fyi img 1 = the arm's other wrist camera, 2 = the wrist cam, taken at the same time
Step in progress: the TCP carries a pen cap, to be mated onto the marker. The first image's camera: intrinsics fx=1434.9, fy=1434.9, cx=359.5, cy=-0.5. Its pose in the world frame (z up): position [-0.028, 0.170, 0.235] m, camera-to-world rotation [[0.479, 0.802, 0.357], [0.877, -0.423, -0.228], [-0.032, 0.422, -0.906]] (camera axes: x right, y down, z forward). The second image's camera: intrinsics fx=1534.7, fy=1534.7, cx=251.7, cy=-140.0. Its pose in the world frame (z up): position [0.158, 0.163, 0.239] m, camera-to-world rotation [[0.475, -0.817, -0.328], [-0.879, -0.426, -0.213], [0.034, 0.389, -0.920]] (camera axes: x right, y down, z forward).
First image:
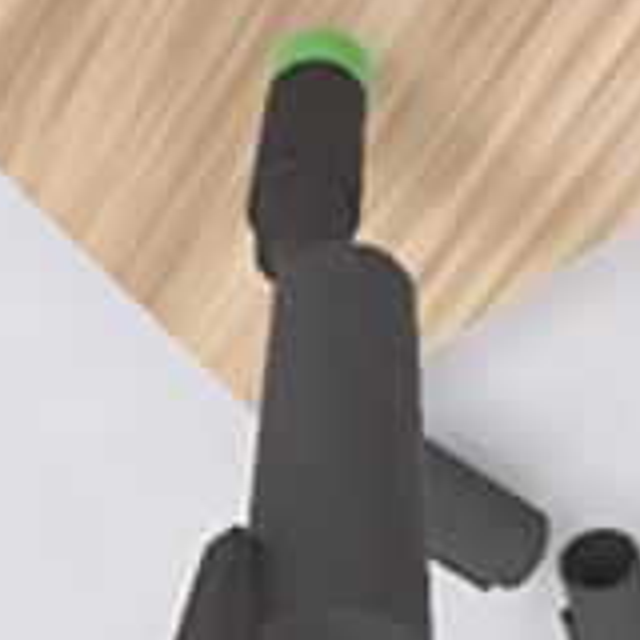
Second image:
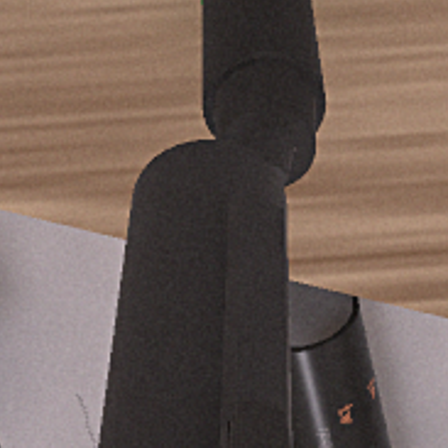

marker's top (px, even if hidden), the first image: [295, 284]
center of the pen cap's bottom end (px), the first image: [344, 301]
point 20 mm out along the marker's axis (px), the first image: [282, 385]
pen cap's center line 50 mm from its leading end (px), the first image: [334, 619]
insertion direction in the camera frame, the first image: [0.03, -0.42, 0.91]
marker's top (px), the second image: [270, 179]
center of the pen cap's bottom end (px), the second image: [209, 203]
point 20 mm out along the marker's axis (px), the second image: [278, 284]
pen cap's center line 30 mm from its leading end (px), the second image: [199, 384]
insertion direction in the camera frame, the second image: [-0.03, -0.39, 0.92]
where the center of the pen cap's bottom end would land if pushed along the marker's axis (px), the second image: [208, 157]
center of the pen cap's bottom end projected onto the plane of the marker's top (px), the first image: [347, 256]

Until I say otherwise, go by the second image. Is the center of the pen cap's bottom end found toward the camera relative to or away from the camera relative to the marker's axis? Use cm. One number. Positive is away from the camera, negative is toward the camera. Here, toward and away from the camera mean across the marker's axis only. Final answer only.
-0.37

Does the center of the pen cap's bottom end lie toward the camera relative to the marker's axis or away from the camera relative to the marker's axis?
toward

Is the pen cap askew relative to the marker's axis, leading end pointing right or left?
right

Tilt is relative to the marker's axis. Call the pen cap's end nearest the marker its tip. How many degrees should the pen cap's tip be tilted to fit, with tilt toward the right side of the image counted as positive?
-2°
